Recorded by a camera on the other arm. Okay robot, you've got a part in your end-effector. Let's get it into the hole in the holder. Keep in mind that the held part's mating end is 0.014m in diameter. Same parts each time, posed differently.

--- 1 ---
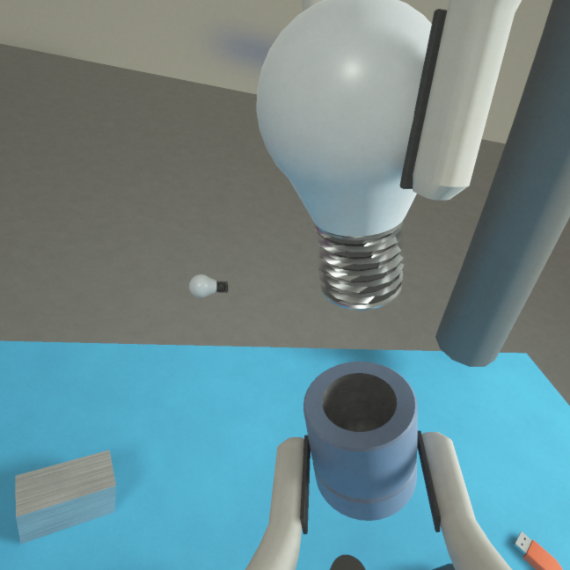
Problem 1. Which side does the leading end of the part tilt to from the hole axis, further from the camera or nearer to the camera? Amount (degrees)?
Further, 3°
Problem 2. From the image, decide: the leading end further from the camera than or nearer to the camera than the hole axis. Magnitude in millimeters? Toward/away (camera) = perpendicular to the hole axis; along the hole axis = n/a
0 mm
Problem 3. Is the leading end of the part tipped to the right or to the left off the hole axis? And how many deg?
Left, 1°
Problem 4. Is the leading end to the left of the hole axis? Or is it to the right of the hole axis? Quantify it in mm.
Right, 2 mm
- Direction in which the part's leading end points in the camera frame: [0.11, 0.83, 0.54]

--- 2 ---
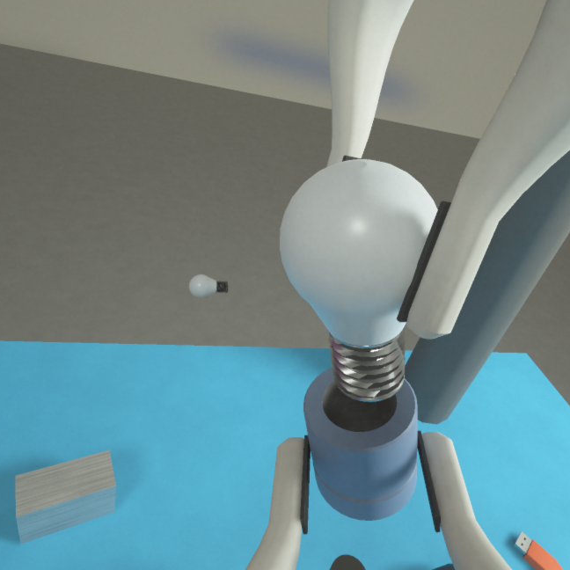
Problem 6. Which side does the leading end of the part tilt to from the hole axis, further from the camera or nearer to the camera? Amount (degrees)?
0°
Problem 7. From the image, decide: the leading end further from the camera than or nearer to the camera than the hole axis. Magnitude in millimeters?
0 mm
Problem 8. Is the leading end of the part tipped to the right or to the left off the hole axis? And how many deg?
0°
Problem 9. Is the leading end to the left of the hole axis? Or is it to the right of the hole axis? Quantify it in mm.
Right, 2 mm
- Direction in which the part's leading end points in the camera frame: [0.13, 0.86, 0.49]

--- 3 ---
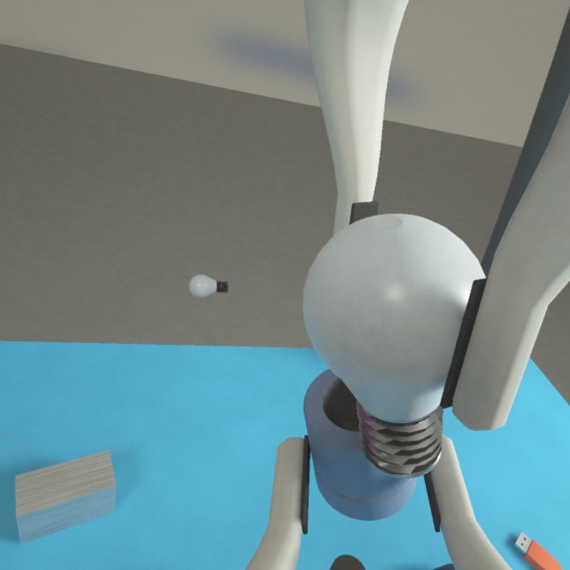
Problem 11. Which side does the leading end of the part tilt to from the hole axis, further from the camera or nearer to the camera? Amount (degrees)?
Nearer, 2°
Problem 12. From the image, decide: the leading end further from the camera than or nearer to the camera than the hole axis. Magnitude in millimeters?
Nearer, 11 mm
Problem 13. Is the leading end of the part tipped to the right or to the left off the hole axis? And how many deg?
Right, 1°
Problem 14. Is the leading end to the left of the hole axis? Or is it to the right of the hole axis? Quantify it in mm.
Right, 7 mm
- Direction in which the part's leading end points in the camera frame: [0.15, 0.87, 0.46]
